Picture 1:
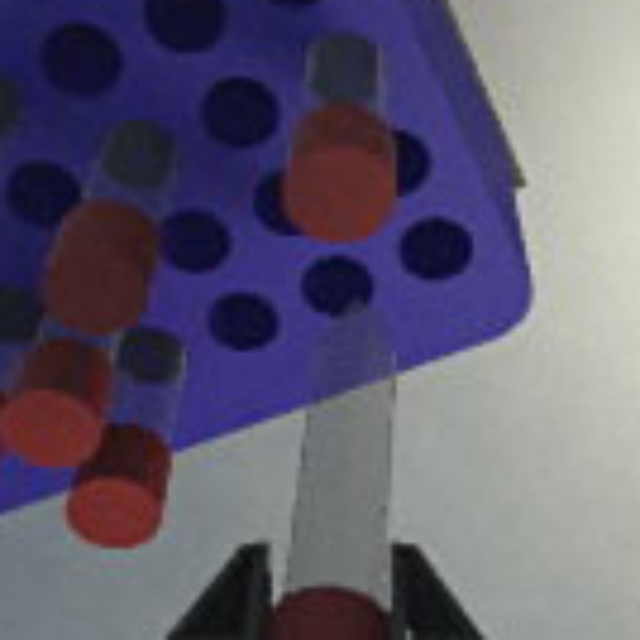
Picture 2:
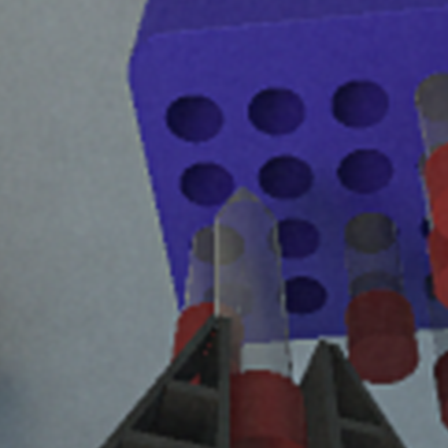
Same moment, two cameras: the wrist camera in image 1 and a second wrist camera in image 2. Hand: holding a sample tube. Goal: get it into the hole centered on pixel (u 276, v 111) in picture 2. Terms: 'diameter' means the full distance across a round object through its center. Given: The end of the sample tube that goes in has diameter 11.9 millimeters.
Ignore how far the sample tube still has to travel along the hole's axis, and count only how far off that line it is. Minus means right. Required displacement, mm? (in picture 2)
-6 mm
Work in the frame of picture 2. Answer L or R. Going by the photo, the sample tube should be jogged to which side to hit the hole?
R
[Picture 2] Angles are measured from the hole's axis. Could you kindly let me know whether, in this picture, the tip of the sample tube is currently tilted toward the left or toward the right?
The tip is tilted toward the left.
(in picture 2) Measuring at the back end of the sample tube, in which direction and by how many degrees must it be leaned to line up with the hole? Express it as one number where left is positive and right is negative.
+5°
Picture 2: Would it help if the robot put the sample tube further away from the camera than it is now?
No
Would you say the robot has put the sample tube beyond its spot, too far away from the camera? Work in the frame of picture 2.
Yes
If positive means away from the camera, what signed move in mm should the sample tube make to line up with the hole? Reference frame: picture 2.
-8 mm
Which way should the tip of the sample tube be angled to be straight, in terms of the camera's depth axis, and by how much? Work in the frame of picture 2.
Toward the camera, 4°
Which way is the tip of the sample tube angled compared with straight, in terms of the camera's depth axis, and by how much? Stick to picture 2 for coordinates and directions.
Away from the camera, 4°
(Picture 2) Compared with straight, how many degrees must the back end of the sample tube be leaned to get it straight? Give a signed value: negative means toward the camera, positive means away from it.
+4°
